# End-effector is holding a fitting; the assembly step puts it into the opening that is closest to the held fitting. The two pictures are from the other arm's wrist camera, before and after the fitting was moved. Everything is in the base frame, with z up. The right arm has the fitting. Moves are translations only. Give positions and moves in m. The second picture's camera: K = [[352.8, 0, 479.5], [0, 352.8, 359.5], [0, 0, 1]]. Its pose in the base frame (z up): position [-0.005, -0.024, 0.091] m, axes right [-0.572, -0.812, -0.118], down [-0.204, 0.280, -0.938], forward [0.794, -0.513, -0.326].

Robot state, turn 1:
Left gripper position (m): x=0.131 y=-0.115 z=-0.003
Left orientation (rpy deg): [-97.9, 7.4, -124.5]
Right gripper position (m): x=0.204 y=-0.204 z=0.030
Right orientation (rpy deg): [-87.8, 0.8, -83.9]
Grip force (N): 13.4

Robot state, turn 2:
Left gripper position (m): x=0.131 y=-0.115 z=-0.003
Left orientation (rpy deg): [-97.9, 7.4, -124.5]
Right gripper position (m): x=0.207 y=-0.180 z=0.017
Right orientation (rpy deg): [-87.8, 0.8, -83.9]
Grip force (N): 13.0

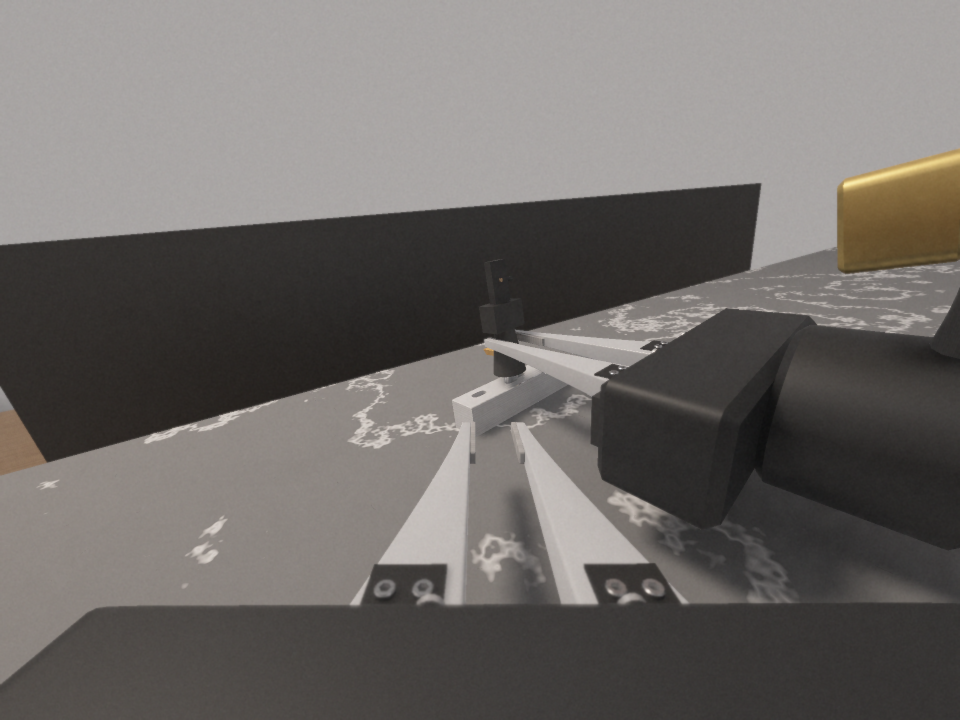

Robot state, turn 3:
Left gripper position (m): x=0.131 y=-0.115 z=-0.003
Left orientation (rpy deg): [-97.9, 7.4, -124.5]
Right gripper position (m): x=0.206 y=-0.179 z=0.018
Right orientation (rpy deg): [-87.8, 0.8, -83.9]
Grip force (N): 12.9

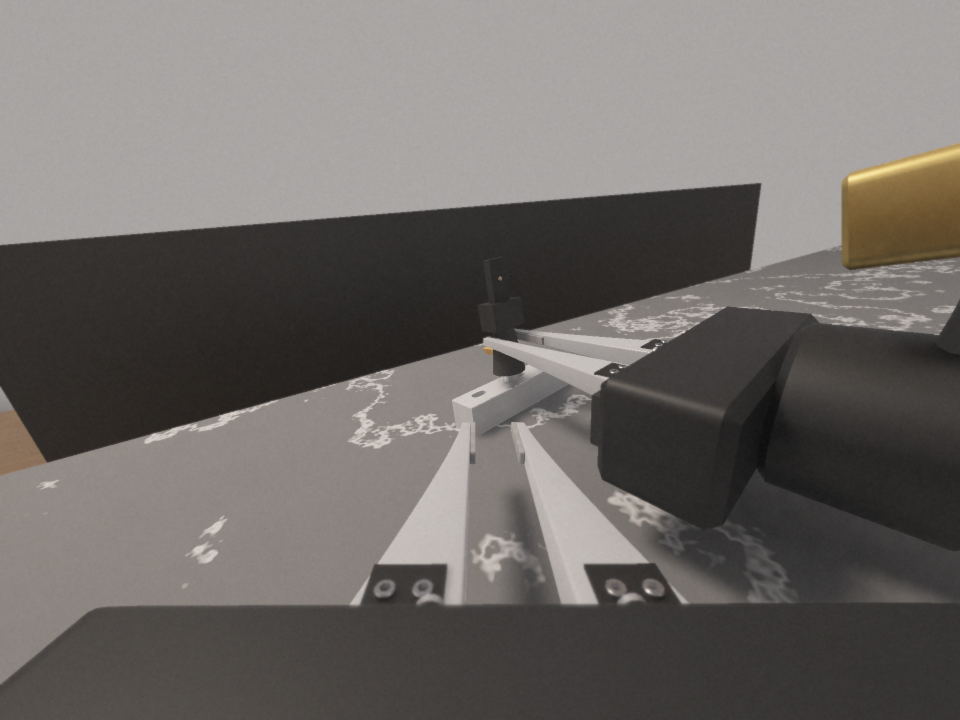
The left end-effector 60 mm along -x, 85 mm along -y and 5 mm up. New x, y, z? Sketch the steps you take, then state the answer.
Now at x=0.131 y=-0.115 z=-0.003
Move by x=-0.060 y=-0.085 z=0.005
x: 0.131 - 0.060 = 0.071
y: -0.115 - 0.085 = -0.200
z: -0.003 + 0.005 = 0.002
Answer: x=0.071 y=-0.200 z=0.002
